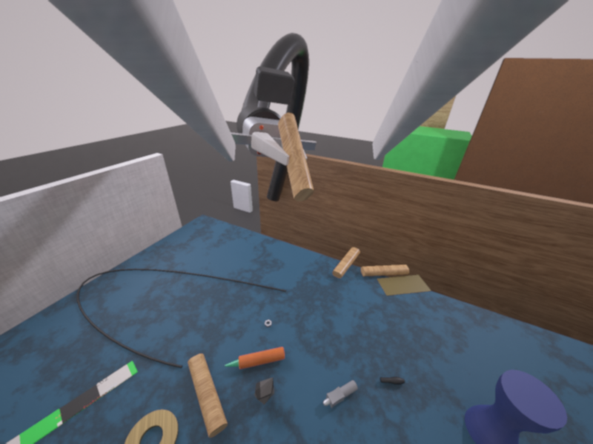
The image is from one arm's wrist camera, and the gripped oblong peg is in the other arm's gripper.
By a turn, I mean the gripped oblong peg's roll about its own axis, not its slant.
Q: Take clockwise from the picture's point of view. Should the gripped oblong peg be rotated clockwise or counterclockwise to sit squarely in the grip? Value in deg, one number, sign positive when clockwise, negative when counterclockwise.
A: -14
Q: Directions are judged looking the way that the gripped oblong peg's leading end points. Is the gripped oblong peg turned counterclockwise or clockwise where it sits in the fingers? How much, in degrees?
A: counterclockwise, 14 deg
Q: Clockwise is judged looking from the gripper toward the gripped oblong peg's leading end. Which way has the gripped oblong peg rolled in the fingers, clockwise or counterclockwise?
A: counterclockwise
